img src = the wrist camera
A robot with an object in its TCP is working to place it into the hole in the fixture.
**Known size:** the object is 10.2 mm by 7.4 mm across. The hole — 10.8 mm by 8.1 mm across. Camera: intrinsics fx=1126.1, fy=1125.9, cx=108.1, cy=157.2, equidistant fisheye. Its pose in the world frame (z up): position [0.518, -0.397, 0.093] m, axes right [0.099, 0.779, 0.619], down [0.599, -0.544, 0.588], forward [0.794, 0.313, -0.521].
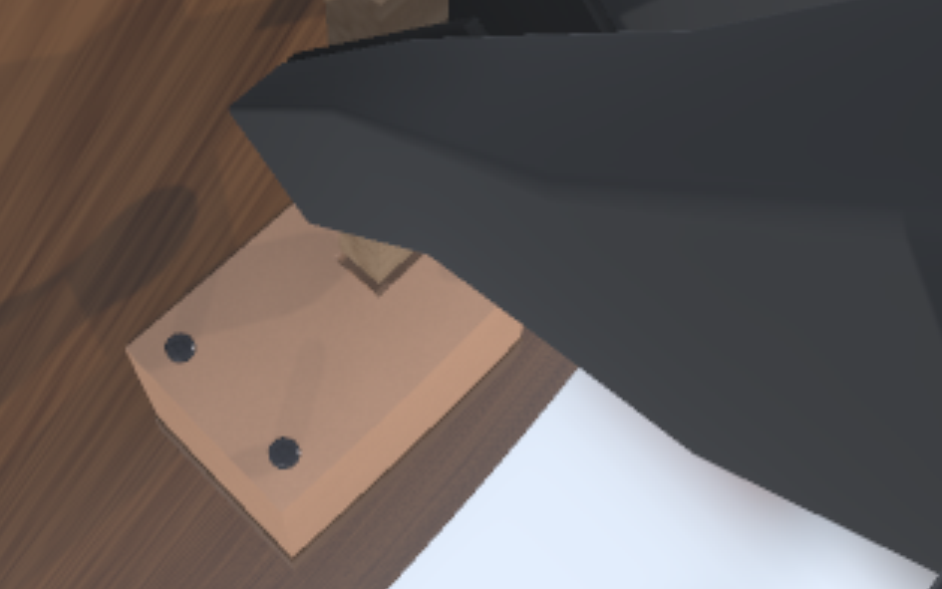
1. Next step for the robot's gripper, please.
It's lined up and straight, so guide it straight in.

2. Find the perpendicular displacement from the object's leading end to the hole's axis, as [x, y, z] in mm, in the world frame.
[0.0, 0.0, -0.1]

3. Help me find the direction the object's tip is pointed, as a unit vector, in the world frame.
[0.99, 0.13, 0.00]

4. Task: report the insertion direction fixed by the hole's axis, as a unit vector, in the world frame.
[0.99, 0.13, 0.00]
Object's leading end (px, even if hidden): (385, 244)
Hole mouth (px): (384, 250)
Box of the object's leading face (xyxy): [347, 211, 422, 279]
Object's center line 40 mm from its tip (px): (388, 71)
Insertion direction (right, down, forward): [0.20, 0.53, 0.83]
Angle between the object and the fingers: 42 deg
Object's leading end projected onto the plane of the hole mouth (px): (384, 250)
